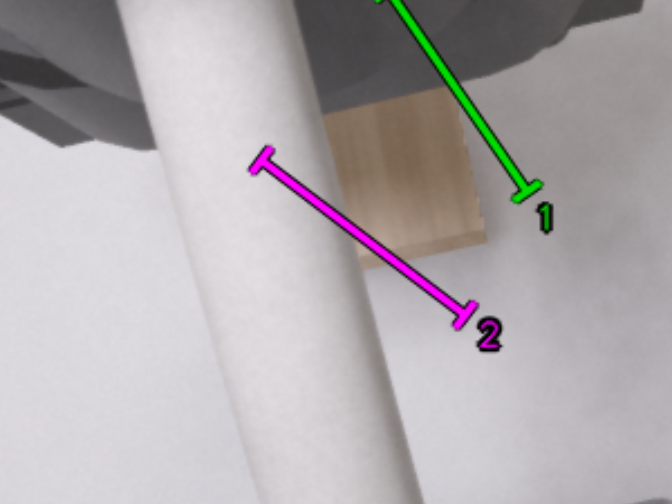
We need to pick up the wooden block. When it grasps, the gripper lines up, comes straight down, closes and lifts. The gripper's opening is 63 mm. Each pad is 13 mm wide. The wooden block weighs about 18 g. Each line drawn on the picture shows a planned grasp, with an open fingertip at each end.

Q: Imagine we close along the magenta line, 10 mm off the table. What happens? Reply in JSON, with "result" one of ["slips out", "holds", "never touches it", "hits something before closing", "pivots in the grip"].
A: {"result": "slips out"}
